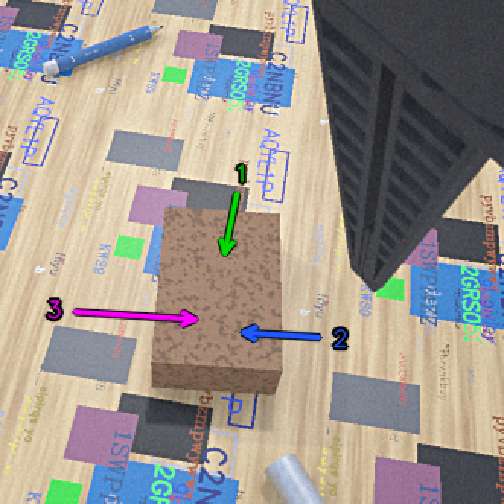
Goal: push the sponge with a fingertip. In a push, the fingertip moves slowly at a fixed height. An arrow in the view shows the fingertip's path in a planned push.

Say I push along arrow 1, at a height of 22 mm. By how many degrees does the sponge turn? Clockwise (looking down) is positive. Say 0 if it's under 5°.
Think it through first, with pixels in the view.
The push goes from [236, 194] to [224, 253].
In the view, it goes mostly down.
The center of mass is at [217, 297]. Projected to the push's height, it's at [218, 290].
The push's line passes through the center of mass.
Pushing down, through the center of mass, slides it with almost no turn.
Answer: 0
